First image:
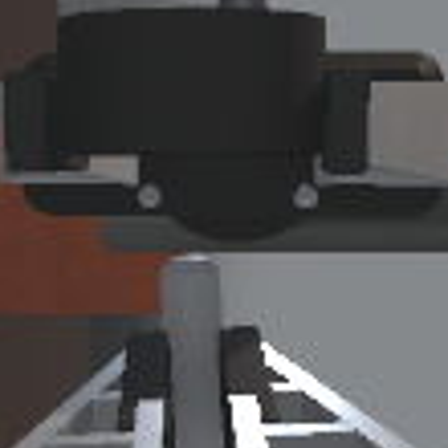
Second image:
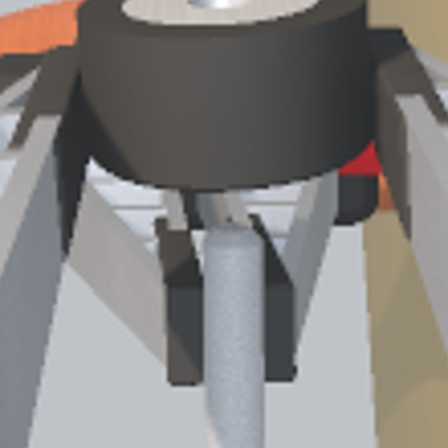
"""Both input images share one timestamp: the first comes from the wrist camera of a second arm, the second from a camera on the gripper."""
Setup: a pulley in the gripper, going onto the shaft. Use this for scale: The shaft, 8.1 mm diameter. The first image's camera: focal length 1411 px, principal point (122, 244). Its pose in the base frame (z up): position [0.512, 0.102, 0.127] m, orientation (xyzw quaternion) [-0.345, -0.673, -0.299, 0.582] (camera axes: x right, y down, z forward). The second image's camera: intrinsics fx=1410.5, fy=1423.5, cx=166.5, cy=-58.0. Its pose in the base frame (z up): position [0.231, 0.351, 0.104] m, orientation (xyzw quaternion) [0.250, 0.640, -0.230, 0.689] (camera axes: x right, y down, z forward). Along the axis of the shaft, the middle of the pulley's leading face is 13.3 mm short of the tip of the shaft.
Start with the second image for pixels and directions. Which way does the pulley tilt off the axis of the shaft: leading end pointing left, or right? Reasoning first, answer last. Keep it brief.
Leading end at (229, 142)
10 mm back along its center line: (225, 66)
If it were straight, that would be at (228, 64)
The difference has a component of 3.6 px left
At about 7.82 px/mm, that's 3.6 / 7.82 = 0.5 mm
Its back end leans asin(0.5 / 10) = 3° that way, so its leading end points right
Answer: right
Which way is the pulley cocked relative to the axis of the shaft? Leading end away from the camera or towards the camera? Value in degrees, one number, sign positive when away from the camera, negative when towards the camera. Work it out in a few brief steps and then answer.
If it were straight, the pulley would be seen about 77° from end-on
It's seen about 71° from end-on
Its back end leans 77 - 71 = 6° towards the camera, so its leading end points away from the camera
Answer: 6
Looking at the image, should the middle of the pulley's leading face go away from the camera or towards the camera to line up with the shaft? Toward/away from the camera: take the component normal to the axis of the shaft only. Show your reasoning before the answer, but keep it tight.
The second image: leading end at (229, 142), shaft at (232, 227)
The first image: leading end at (190, 155), shaft at (189, 258)
Let g be the gap along the axis, d the offset away from the second image's camera, and s the offset to the right in the second image
s ≈ -0.2 mm
In the second image it looks 10.7 mm out along the axis: 0.96 g + 0.28 d = 10.7
In the first image it looks 14.3 mm out along the axis: 0.99 g - 0.17 d + 0.02 s = 14.3
Solving: g = 13.2 mm, d = -7.1 mm
Answer: away
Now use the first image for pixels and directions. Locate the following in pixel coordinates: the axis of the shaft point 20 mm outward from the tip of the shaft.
(181, 111)
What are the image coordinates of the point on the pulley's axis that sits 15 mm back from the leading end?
(190, 47)
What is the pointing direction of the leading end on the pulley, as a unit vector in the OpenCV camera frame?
[0.00, 1.00, 0.06]
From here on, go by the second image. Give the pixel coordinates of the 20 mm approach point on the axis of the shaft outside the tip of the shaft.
(230, 79)
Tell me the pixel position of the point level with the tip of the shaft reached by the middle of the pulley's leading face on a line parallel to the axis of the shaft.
(231, 243)
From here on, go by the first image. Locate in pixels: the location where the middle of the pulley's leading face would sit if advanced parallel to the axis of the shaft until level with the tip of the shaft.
(194, 249)
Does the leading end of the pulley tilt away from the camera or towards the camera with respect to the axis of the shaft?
towards
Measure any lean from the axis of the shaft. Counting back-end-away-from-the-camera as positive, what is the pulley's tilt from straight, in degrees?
6 degrees
